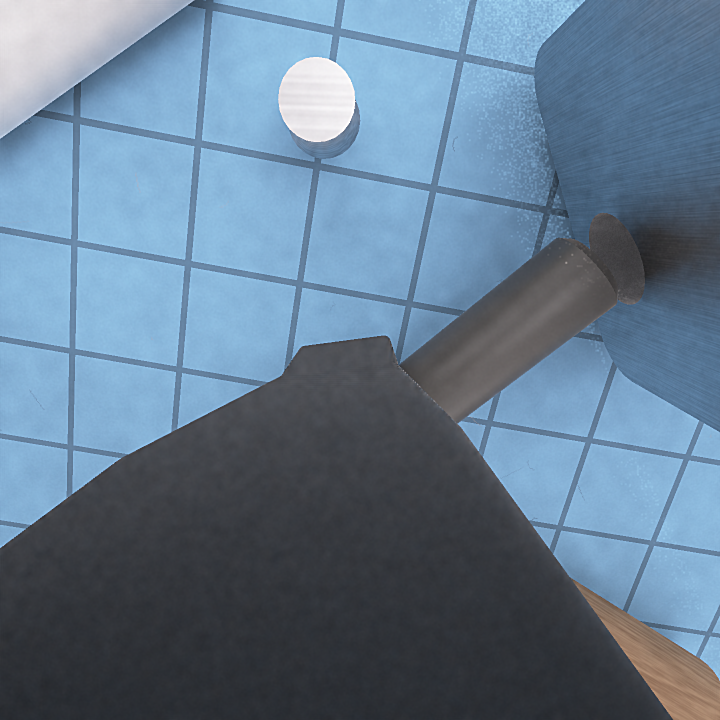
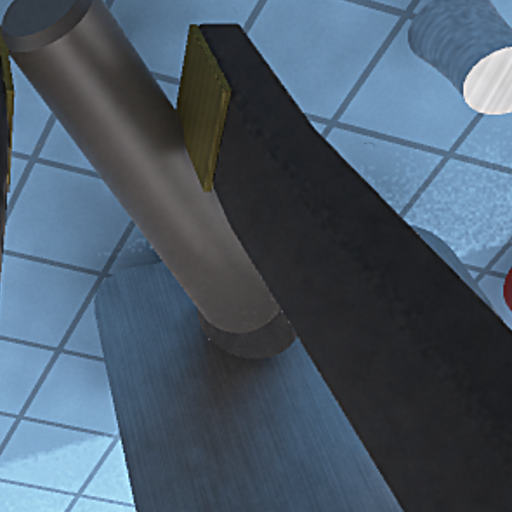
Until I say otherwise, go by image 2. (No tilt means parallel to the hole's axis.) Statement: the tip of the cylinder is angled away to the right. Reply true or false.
true

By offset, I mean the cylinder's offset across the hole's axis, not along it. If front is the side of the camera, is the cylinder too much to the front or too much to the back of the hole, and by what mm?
Too much to the back, 1 mm.
